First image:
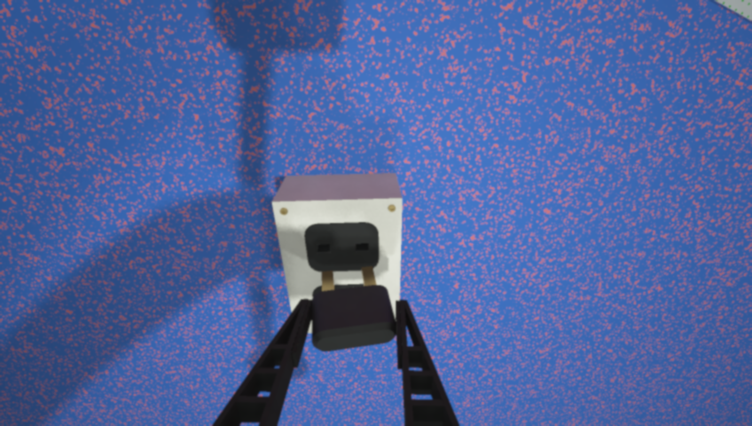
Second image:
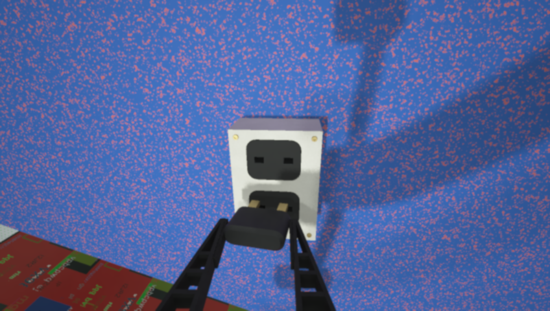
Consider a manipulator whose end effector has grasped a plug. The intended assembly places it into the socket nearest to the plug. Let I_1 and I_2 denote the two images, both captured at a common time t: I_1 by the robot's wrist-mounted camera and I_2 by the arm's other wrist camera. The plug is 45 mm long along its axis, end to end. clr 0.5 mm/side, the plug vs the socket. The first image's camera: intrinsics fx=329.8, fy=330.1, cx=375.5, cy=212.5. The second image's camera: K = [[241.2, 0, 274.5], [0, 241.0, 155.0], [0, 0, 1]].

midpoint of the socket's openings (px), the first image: [342, 248]
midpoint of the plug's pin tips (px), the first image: [347, 271]
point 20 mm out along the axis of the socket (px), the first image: [340, 270]
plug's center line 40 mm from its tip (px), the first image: [354, 330]
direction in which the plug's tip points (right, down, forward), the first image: [-0.16, -0.54, 0.83]
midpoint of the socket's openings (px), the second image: [274, 208]
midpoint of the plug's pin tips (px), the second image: [269, 203]
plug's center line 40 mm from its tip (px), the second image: [254, 234]
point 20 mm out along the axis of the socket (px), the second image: [271, 224]
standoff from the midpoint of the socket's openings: 0.83 cm
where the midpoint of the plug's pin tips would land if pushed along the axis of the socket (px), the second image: [271, 198]
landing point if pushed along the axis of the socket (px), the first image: [347, 262]
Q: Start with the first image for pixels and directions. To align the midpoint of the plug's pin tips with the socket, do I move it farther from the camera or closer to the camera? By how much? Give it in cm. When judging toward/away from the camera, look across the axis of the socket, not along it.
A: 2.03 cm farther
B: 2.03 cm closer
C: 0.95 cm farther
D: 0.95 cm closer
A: D
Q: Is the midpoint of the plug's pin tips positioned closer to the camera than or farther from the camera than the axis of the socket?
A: farther
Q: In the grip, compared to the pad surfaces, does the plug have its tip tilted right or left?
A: left
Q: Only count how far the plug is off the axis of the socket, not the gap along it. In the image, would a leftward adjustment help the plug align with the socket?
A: Yes
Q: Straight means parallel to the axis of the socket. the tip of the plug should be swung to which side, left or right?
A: right
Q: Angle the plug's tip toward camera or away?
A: away
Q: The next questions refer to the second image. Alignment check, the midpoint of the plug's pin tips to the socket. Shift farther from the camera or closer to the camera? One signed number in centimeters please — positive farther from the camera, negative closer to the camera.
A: +0.93
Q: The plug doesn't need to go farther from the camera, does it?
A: Yes, it does.
